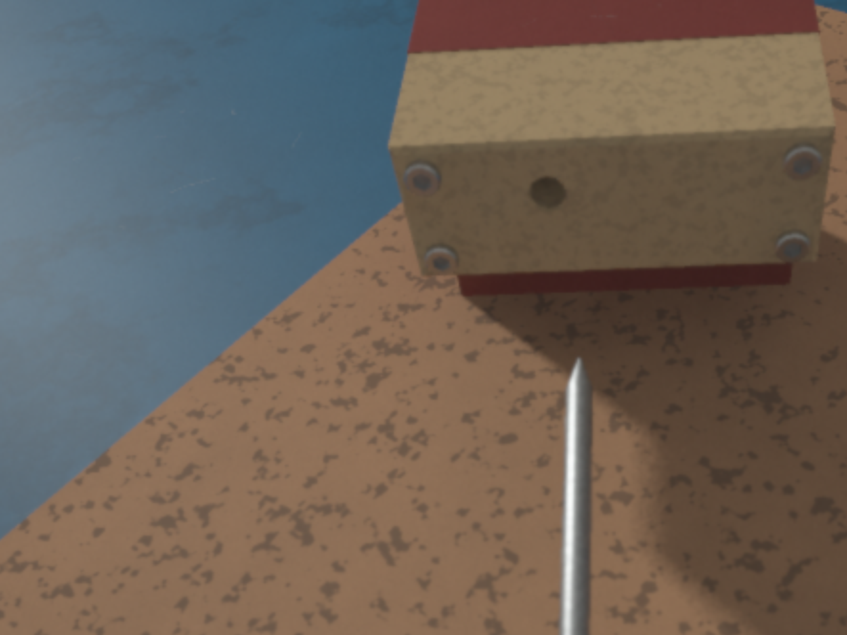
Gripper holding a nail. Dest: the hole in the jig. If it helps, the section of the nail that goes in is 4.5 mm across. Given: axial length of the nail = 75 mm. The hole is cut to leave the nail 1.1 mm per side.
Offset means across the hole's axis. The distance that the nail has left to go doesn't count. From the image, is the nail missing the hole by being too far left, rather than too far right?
No
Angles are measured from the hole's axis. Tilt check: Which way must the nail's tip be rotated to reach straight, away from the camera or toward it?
The tip must be rotated 2° away from the camera.
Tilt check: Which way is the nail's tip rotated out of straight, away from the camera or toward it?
The tip is rotated 2° toward the camera.
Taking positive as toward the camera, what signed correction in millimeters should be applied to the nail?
+6.0 mm
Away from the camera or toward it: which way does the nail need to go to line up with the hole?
toward
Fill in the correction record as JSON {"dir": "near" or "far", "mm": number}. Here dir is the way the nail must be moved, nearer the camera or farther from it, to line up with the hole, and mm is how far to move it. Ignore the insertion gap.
{"dir": "near", "mm": 6.0}
